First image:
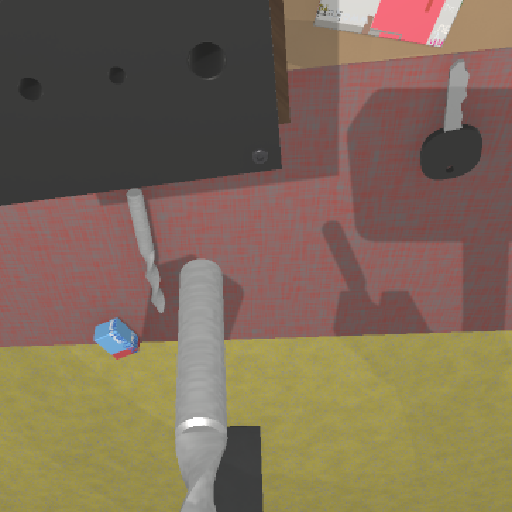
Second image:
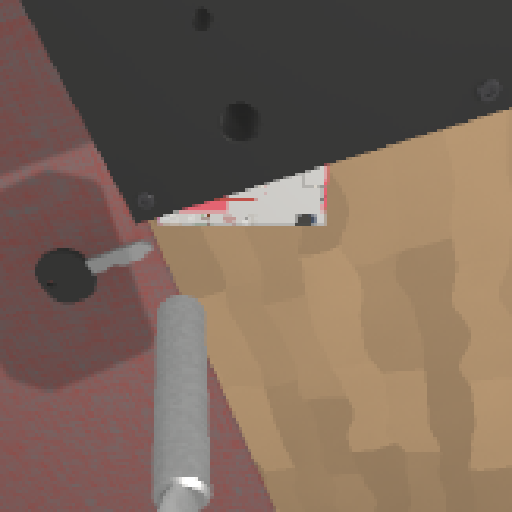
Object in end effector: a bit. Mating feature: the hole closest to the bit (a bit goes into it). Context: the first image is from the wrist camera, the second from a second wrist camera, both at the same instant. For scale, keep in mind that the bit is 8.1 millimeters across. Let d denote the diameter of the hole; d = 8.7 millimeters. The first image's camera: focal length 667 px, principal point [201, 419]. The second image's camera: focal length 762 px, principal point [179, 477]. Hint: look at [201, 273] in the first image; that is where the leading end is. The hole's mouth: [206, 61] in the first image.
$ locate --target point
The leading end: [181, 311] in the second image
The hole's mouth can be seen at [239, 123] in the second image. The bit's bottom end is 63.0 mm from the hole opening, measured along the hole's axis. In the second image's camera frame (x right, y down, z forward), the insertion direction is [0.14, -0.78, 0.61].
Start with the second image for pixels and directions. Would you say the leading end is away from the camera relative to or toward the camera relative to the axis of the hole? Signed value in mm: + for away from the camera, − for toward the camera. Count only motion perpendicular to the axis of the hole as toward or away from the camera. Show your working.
The second image: leading end at [181, 311], hole at [239, 123]
The first image: leading end at [201, 273], hole at [206, 61]
Let g be the gap along the axis, d the offset away from the second image's camera, and s the offset to the right in the second image
s ≈ -4.0 mm
In the second image it looks 29.7 mm out along the axis: 0.46 g + 0.89 d + 0.02 s = 29.7
In the first image it looks -0.5 mm across the axis (right is positive): 0.93 d + 0.37 s = -0.5
Solving: g = 62.7 mm, d = 1.1 mm
So: 1.1
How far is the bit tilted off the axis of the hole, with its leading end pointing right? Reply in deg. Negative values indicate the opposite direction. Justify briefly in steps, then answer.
Leading end at [181, 311]
30 mm back along its center line: [181, 446]
If it were straight, that would be at [152, 447]
The difference has a component of 28.4 px right
At about 7.0 px/mm, that's 28.4 / 7.0 = 4.1 mm
Its back end leans asin(4.1 / 30) = 8° that way, so its leading end points left
So: -8
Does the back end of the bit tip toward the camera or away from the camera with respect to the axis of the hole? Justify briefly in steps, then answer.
If it were straight, the bit would be seen about 41° from end-on
It's seen about 39° from end-on
Its back end leans 41 - 39 = 2° toward the camera, so its leading end points away from the camera
So: Toward
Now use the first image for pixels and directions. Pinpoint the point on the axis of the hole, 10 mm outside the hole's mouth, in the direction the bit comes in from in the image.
[206, 87]
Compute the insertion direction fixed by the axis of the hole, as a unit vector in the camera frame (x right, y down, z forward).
[0.01, -0.86, 0.52]
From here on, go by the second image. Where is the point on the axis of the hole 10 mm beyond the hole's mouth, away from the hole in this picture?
[235, 147]
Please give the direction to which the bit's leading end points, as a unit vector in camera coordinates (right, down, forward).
[0.00, -0.78, 0.63]
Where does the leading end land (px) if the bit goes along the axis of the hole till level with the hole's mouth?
[221, 123]
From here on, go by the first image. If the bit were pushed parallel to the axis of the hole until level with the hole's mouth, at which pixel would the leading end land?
[204, 77]
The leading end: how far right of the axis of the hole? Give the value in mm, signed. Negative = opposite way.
-0.5
